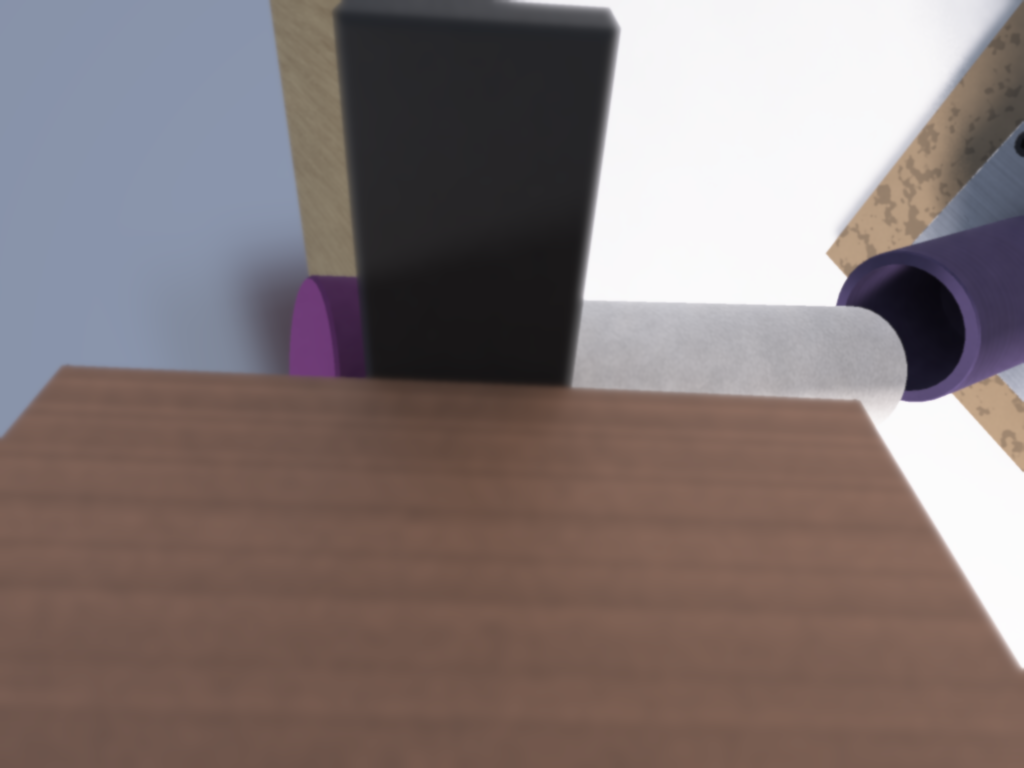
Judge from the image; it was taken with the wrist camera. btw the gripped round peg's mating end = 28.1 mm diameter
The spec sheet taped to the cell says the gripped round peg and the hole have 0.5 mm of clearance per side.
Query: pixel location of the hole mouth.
(899, 328)

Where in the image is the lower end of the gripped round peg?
(852, 370)

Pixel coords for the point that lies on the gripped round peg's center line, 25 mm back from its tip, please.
(771, 373)

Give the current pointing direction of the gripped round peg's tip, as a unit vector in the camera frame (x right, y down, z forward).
[0.89, -0.03, 0.46]

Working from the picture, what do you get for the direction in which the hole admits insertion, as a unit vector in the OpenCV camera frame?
[0.88, -0.26, 0.41]

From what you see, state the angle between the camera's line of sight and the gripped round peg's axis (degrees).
36.8

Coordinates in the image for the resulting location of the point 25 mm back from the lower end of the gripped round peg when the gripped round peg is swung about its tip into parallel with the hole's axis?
(770, 400)

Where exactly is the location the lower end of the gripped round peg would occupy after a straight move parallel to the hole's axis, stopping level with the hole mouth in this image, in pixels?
(891, 355)

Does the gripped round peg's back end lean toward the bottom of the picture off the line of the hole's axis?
No

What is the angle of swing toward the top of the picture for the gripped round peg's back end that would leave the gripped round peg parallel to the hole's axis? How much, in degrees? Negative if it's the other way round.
-11.9

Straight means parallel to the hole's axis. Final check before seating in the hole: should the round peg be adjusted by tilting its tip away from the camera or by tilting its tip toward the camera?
It should be adjusted by tilting its tip 5.9° toward the camera.

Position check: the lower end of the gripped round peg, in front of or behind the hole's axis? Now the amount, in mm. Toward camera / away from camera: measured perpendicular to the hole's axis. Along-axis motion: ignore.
4.7 mm behind

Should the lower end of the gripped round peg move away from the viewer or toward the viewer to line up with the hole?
Toward

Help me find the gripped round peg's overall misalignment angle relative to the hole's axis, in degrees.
13.2
